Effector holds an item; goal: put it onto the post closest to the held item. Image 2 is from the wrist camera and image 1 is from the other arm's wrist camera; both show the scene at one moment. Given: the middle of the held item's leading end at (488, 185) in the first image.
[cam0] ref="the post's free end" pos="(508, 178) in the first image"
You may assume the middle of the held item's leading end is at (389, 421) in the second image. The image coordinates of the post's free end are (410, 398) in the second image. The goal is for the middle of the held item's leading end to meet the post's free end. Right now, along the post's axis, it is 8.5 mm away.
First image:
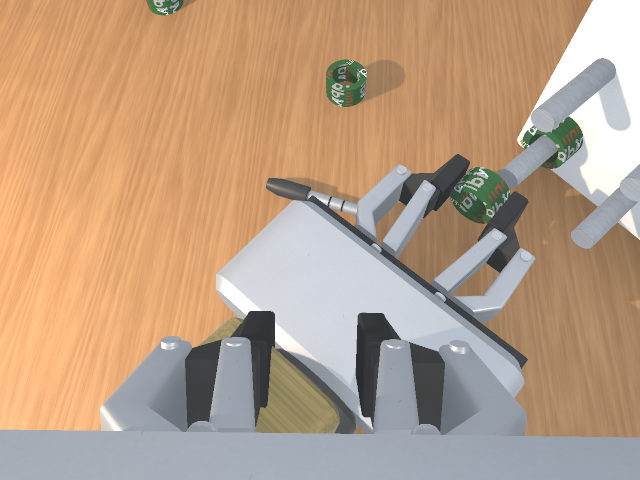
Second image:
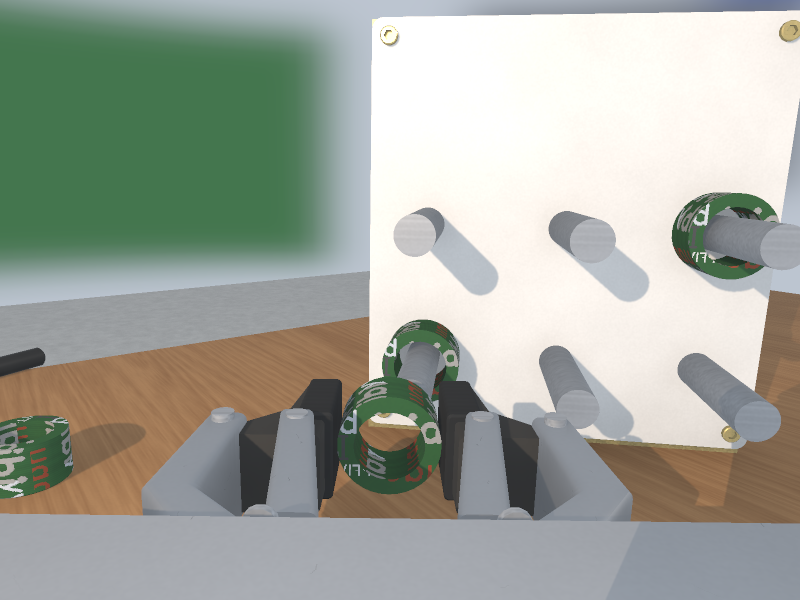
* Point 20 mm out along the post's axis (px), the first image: (480, 201)
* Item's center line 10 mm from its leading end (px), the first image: (476, 199)
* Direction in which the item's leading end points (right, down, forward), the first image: [0.66, -0.68, 0.32]
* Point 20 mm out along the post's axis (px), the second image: (401, 429)
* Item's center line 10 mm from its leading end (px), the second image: (389, 438)
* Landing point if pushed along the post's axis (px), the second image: (394, 408)
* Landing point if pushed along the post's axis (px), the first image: (499, 176)
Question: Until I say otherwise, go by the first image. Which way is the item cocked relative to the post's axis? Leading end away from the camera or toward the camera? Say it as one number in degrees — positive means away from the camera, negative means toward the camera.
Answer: +2.1
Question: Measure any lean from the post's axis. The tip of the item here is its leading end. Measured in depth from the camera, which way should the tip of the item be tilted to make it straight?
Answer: Toward the camera
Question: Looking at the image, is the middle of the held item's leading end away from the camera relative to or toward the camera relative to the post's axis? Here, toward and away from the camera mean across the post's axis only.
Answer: Away
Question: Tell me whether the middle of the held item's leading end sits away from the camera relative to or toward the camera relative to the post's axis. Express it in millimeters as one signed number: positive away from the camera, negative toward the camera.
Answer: +4
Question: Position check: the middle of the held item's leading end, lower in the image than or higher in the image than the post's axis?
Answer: Higher
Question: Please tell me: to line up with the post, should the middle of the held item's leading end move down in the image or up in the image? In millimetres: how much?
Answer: 4 mm down
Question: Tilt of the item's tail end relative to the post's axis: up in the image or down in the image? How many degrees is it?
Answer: 7.7° down
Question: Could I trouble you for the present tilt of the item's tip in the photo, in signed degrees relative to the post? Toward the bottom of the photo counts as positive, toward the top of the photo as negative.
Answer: -7.7°
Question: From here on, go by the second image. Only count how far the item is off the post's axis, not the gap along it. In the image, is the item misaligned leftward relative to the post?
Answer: Yes
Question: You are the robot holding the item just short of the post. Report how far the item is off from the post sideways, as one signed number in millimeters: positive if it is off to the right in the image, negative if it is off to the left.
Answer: -3 mm
